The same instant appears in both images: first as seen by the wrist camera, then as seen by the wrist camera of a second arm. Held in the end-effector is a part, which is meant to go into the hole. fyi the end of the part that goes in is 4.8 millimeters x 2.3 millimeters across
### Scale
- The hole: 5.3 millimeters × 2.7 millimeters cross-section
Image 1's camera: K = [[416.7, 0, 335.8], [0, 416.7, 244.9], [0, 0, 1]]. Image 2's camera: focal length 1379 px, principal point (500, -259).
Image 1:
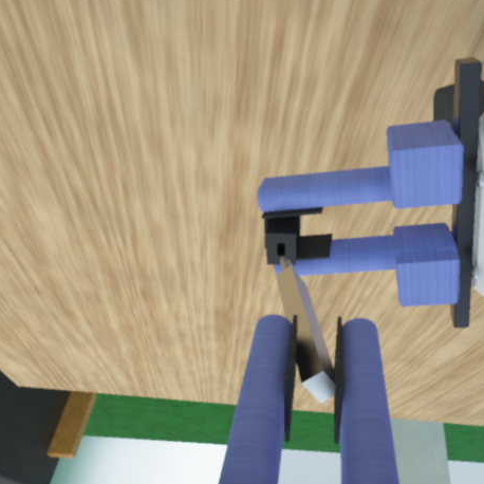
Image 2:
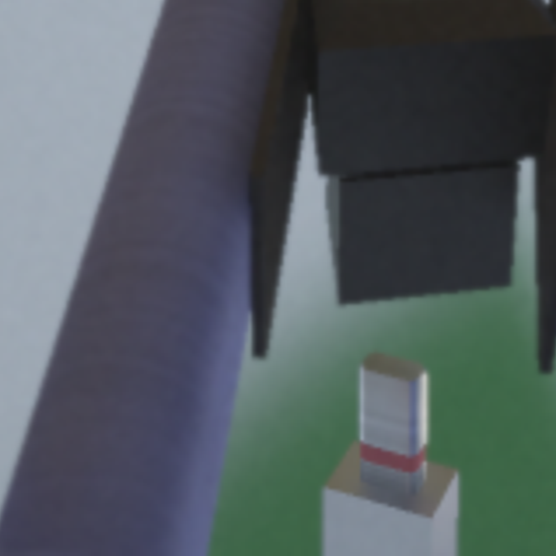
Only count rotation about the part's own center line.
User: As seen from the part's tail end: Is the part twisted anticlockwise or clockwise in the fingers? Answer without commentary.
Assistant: anticlockwise

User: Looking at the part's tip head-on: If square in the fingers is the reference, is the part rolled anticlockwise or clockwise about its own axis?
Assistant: clockwise

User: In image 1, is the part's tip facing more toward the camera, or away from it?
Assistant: away
